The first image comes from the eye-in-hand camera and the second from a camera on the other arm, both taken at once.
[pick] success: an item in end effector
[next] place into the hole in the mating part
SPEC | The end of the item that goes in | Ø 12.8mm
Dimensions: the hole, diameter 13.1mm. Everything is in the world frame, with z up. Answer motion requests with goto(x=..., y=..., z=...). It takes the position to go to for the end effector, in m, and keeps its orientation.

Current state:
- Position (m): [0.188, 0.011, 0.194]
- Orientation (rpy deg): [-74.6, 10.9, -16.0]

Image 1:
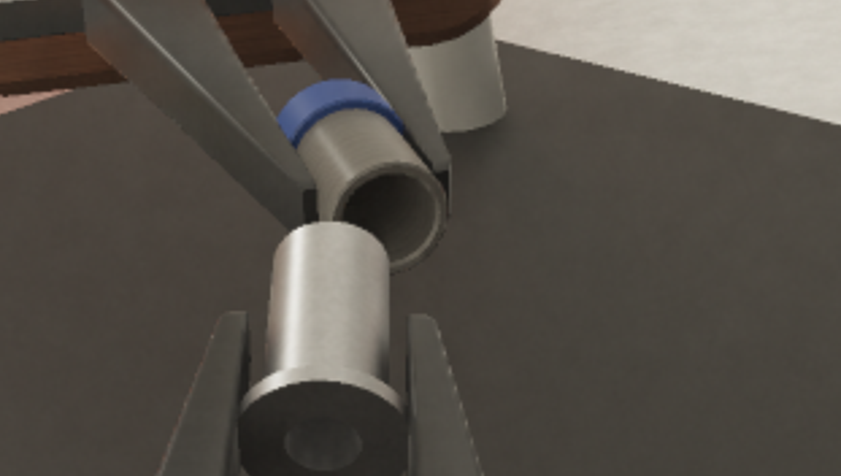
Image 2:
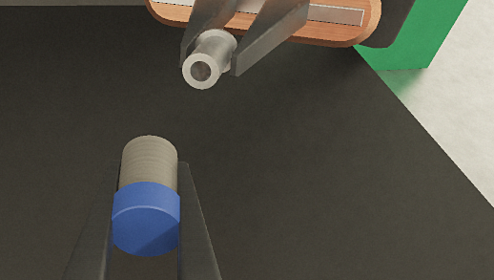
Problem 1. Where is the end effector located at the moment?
[0.188, 0.011, 0.194]
